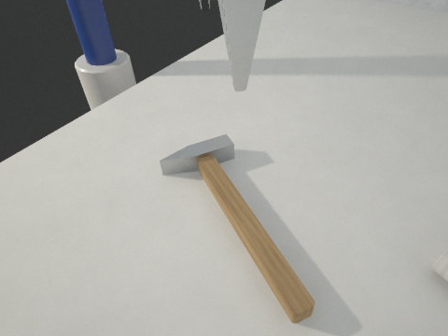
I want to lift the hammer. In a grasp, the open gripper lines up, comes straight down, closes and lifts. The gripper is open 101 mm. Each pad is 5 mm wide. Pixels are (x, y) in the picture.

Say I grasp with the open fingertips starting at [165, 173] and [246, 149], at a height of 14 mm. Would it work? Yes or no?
Yes
